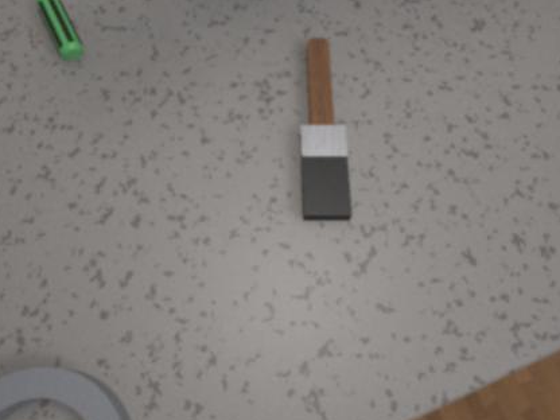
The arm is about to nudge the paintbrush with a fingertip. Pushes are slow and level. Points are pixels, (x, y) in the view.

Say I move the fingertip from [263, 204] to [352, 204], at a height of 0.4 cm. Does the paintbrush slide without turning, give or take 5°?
No
